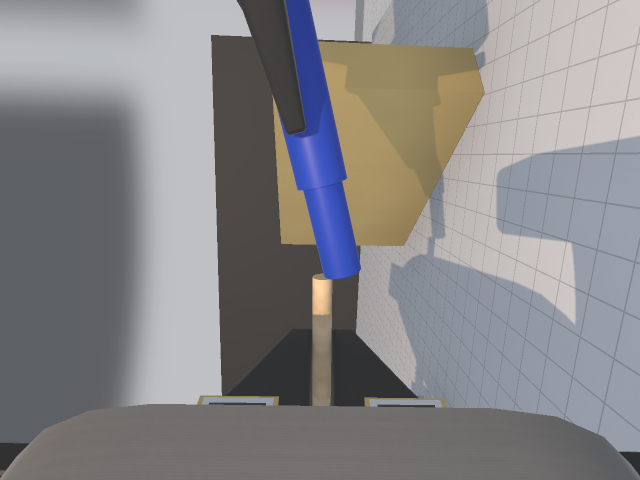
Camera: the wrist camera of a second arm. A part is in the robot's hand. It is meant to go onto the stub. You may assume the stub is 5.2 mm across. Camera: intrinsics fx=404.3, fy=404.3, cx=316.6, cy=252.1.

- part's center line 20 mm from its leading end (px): (325, 197)
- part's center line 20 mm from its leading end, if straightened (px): (344, 195)
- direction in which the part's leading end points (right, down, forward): [0.23, 0.94, 0.26]
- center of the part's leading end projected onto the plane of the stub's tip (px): (342, 277)
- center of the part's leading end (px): (342, 272)
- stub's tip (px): (322, 276)

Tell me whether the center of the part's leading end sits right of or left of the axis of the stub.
right

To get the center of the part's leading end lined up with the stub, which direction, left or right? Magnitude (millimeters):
5.3 mm left
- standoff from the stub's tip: 1.2 mm

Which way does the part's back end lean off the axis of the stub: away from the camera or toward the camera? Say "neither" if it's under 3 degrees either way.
neither
